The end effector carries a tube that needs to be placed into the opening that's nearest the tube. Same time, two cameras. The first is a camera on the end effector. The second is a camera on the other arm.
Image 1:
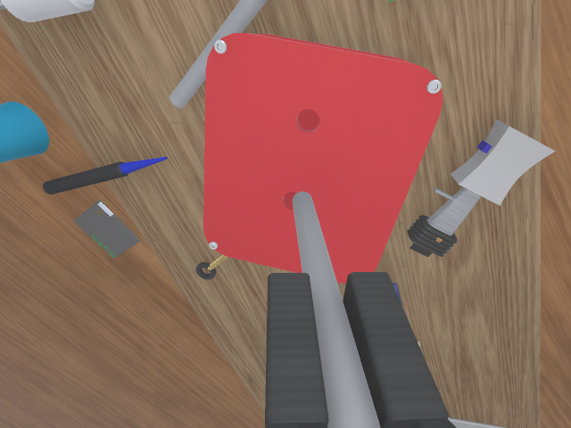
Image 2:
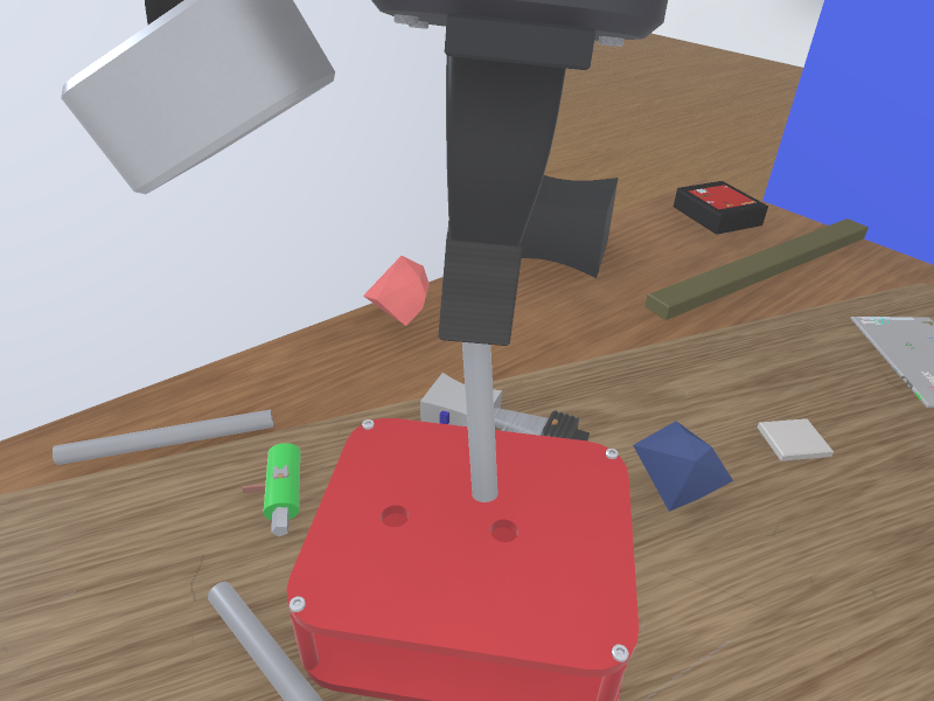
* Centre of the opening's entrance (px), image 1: (292, 201)
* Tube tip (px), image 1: (302, 200)
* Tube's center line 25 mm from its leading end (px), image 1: (309, 232)
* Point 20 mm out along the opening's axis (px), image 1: (285, 225)
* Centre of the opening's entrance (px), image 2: (504, 530)
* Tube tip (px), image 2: (485, 494)
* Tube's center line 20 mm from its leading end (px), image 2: (481, 438)
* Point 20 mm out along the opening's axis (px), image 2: (508, 486)
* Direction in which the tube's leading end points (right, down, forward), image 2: [0.06, 0.91, 0.42]
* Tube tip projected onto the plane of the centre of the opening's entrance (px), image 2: (483, 517)
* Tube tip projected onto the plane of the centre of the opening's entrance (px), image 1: (305, 188)
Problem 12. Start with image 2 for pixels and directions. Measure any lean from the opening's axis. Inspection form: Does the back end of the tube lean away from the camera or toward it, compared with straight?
The back end leans 11° away from the camera.
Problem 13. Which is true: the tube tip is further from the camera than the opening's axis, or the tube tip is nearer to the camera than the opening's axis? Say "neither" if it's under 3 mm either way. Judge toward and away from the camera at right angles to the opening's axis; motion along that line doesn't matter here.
Further
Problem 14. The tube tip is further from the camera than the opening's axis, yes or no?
Yes
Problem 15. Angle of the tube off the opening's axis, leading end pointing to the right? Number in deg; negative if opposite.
6
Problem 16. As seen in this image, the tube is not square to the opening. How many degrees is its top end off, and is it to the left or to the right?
6 degrees, to the left
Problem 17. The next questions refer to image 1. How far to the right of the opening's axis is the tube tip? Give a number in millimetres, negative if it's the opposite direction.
3.7
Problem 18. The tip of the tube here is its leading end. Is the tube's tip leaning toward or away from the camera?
It's leaning away from the camera.
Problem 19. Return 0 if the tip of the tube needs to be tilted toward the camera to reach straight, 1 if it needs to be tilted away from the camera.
0
